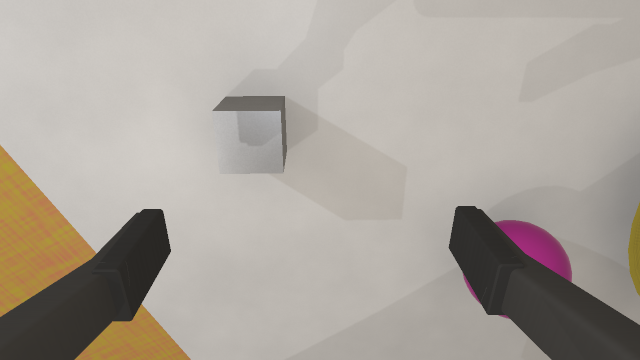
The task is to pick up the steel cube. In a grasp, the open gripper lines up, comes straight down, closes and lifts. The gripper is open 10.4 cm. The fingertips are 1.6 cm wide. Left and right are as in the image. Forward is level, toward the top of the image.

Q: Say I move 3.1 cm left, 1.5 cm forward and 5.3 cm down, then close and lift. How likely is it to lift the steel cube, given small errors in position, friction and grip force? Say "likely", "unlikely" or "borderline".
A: borderline

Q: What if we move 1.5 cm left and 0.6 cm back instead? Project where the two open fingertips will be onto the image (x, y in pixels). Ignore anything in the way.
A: (129, 244) and (410, 240)

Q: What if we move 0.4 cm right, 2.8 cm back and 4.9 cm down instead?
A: (216, 226) and (417, 224)

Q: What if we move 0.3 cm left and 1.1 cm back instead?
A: (163, 256) and (438, 252)

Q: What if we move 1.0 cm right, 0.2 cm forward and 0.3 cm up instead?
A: (191, 231) and (482, 227)

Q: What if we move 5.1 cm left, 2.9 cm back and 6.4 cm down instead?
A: (123, 213) and (313, 211)

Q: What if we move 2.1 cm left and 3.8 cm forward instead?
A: (81, 131) and (405, 129)

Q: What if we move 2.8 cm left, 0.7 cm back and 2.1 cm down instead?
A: (119, 219) and (366, 217)

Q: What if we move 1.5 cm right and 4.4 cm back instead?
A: (222, 320) and (471, 315)
